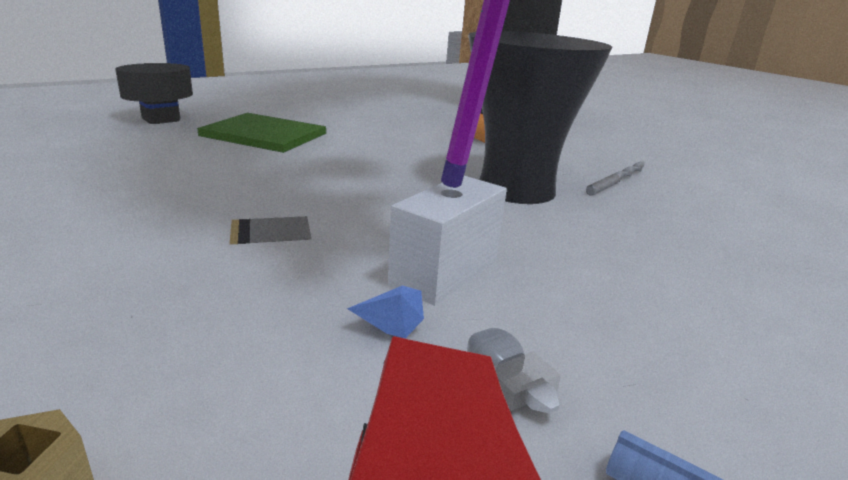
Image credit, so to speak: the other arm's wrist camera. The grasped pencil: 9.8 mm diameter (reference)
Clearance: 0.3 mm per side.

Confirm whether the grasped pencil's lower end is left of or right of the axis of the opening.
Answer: Left
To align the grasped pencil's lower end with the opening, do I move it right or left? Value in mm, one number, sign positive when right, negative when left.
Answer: 1
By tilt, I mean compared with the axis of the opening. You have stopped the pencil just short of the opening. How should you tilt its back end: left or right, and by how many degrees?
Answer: Left, 8.1°
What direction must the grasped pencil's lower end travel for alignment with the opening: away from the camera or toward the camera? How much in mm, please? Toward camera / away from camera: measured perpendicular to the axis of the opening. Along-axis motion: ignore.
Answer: Away, 1 mm
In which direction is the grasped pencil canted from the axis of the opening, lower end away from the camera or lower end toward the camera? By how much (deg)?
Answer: Away, 0.8°
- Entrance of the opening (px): (451, 193)
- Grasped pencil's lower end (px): (450, 184)
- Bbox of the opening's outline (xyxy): [440, 189, 462, 197]
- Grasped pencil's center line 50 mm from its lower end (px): (478, 74)
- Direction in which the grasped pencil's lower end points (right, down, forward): [-0.20, 0.86, 0.46]
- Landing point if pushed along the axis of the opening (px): (449, 194)
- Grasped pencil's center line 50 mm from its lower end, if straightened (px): (461, 71)
